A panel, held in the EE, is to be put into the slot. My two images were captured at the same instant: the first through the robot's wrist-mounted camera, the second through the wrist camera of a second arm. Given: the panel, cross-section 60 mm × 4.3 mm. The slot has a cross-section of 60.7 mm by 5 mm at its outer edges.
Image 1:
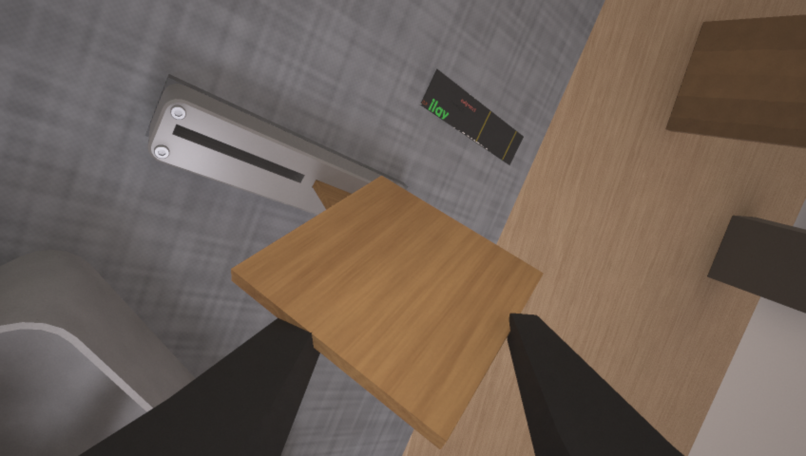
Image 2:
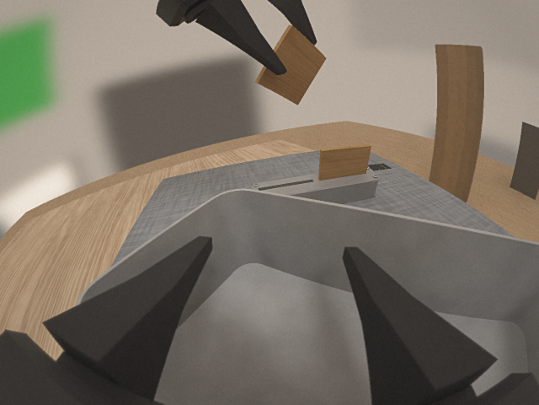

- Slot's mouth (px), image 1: (244, 156)
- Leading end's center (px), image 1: (318, 219)
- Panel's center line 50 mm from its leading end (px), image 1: (466, 319)
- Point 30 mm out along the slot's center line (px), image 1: (254, 183)
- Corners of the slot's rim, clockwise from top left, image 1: (176, 123), (304, 175), (300, 183), (171, 134)
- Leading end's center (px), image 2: (278, 94)
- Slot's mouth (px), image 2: (286, 184)
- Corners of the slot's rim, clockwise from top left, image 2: (257, 188), (312, 179), (314, 181), (258, 190)
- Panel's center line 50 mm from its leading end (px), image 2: (304, 50)
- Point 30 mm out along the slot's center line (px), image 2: (285, 160)
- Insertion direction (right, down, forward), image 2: [0.07, 0.76, 0.65]
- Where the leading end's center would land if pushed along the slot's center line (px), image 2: (282, 175)
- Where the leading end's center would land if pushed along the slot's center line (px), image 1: (263, 120)

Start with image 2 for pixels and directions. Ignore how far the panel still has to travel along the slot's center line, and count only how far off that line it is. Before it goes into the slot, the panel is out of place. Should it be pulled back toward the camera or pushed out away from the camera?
Pulled back

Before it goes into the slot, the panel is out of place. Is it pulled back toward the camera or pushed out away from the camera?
Pushed out

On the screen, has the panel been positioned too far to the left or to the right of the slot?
It has been positioned too far to the left.

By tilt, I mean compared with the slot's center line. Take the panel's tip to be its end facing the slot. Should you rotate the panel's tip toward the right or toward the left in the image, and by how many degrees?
Toward the right, 32°

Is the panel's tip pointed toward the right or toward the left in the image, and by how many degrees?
Toward the left, 32°

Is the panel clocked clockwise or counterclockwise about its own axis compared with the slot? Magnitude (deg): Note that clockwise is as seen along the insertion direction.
Counterclockwise, 29°

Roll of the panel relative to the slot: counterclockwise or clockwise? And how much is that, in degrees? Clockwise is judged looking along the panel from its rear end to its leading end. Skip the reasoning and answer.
Counterclockwise, 29°

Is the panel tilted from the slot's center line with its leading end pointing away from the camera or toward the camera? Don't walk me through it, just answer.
Toward

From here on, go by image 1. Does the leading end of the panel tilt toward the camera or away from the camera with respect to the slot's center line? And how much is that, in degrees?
Toward, 23°

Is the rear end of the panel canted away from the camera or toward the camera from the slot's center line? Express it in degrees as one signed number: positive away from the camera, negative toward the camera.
23
